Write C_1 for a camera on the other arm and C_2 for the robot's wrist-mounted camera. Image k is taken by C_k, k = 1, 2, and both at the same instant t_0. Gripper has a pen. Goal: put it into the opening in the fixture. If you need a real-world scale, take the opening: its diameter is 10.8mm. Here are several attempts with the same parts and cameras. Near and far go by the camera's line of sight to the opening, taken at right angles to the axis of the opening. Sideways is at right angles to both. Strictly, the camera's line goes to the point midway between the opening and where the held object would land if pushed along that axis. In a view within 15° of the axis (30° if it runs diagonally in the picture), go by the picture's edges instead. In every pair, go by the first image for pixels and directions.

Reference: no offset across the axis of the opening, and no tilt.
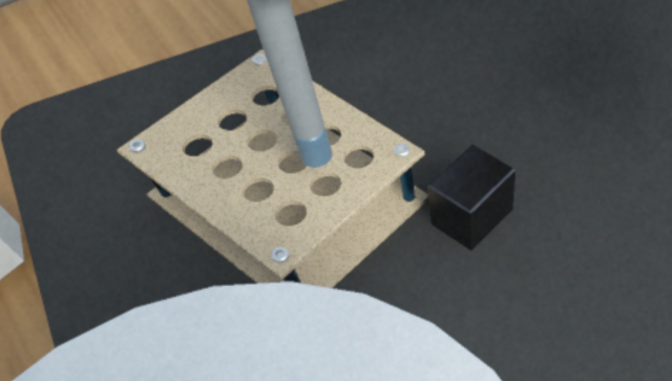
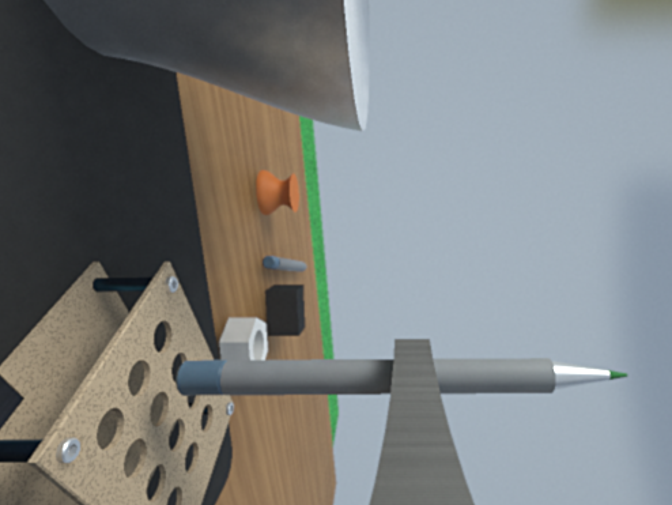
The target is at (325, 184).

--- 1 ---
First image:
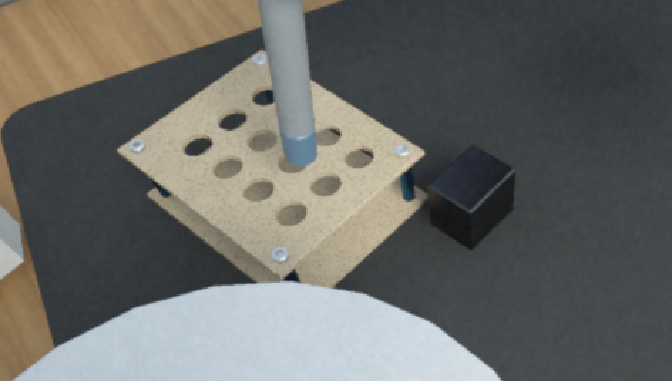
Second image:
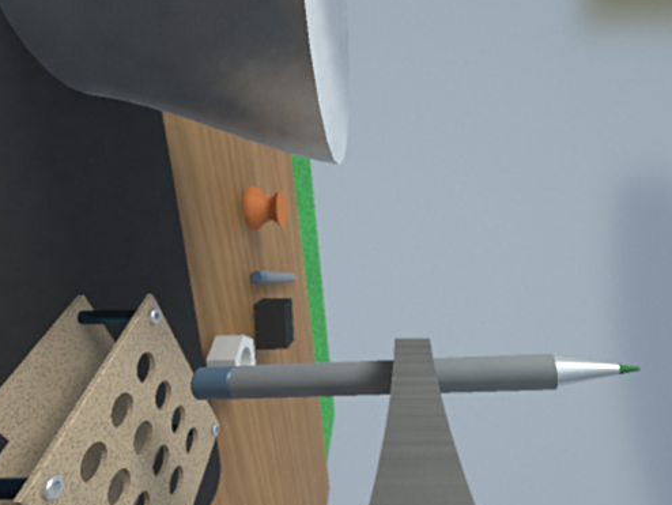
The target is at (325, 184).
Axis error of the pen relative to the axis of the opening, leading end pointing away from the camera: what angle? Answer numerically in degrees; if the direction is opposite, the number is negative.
+4.4
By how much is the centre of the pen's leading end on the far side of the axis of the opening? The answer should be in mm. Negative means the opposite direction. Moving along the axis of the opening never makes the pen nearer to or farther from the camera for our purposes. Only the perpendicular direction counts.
-6.3
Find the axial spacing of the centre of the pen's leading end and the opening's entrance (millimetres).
21.7 mm
